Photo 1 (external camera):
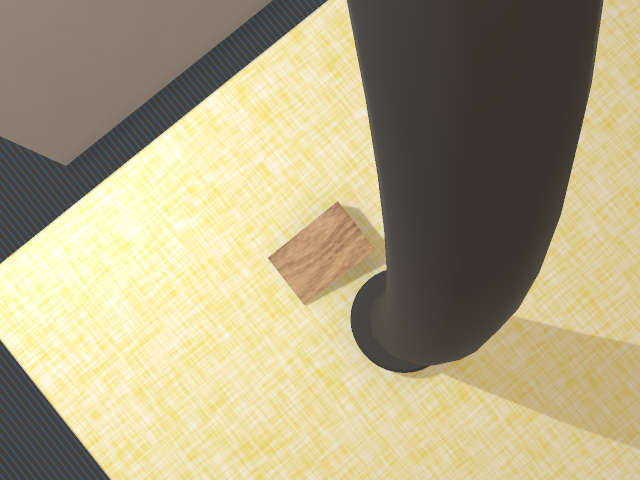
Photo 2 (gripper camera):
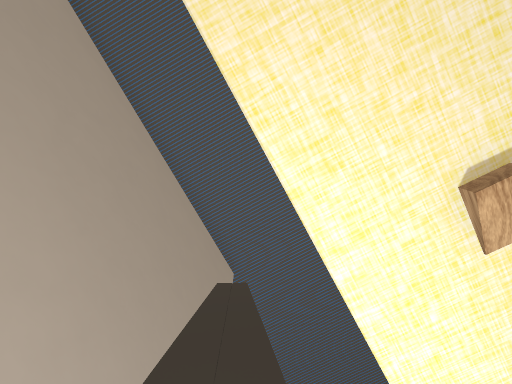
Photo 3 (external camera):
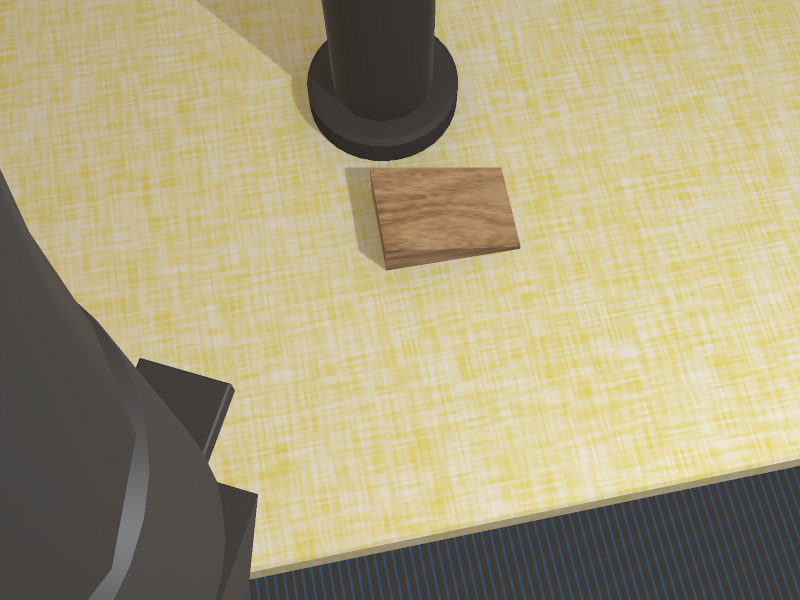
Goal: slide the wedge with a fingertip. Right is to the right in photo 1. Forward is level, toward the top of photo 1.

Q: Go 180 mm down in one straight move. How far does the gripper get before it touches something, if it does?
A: All the way
